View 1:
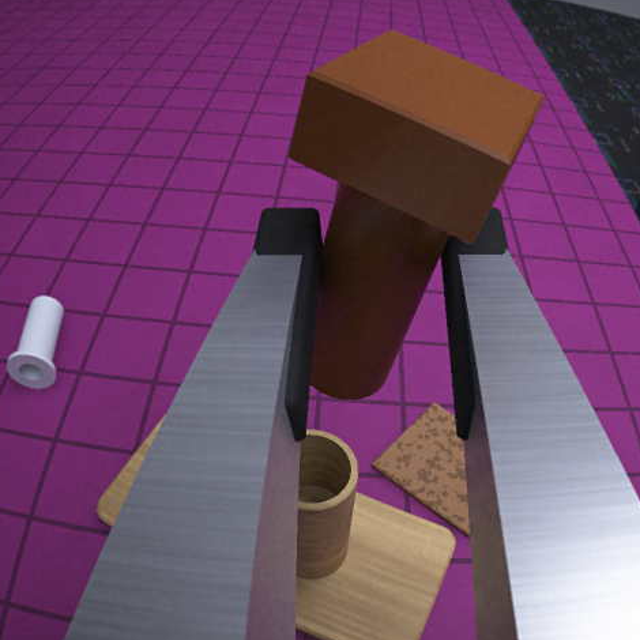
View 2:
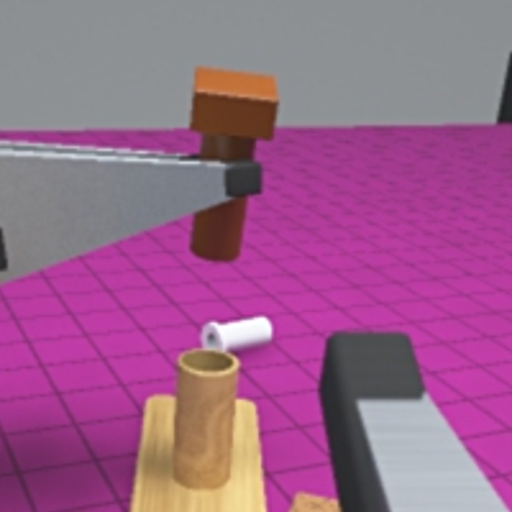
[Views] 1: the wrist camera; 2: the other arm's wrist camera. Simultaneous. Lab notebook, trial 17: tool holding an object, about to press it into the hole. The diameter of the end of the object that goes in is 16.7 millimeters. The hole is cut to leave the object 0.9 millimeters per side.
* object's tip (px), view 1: (342, 360)
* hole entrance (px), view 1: (311, 467)
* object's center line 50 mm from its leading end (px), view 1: (432, 106)
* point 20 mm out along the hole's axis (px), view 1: (312, 419)
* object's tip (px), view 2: (215, 250)
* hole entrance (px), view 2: (208, 361)
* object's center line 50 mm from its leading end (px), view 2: (234, 94)
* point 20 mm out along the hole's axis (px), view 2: (211, 308)
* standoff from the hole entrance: 42.1 mm
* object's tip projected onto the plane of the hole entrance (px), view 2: (207, 367)
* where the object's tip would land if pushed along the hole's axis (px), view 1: (332, 477)
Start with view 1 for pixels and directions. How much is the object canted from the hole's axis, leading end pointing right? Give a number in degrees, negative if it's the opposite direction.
-9
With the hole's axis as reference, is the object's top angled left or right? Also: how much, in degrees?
right, 9°
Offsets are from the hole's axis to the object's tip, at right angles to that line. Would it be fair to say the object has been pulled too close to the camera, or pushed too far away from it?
pulled
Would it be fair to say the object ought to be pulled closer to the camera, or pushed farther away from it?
pushed
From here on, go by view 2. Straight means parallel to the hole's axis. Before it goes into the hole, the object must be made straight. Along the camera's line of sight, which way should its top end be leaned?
Away from the camera
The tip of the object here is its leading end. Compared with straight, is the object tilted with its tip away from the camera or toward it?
It's tilted with its tip away from the camera.
